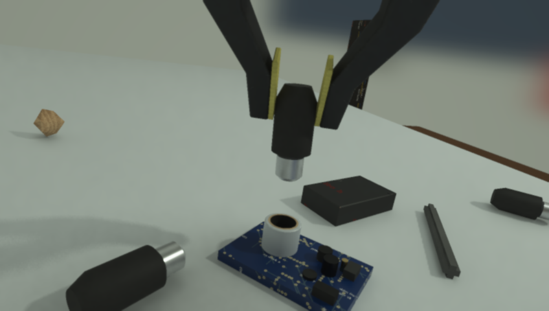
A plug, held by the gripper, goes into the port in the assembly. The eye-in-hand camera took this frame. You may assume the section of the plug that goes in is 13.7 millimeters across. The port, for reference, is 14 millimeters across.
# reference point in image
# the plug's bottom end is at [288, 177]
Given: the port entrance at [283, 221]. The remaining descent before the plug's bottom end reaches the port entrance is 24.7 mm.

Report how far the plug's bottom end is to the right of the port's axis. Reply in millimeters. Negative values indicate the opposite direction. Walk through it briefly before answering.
Bottom at [288, 177], port at [283, 221]
Gap along the axis ≈ 24.7 mm
Pushed straight in, it lands at [281, 221]
Its miss has a component of 1.9 px to the left
Scale that way ≈ 1.91 px/mm
Offset = 1.9 / 1.91 = 1.0 mm
Answer: -1.0
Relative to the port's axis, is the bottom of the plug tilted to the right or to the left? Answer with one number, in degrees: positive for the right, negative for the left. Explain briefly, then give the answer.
Bottom at [288, 177]
30 mm back along its center line: [294, 119]
If it were straight, that would be at [297, 119]
The difference has a component of 2.9 px to the left
At about 2.11 px/mm, that's 2.9 / 2.11 = 1.4 mm
Its back end leans asin(1.4 / 30) = 3° that way, so its bottom points to the right
Answer: 3
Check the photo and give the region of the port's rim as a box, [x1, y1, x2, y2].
[270, 214, 296, 228]
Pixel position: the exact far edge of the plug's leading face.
[288, 174]
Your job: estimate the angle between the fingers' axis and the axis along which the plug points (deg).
33 degrees
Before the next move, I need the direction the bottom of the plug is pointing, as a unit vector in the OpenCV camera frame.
[-0.09, 0.95, 0.31]
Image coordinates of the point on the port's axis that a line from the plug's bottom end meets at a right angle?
[290, 178]
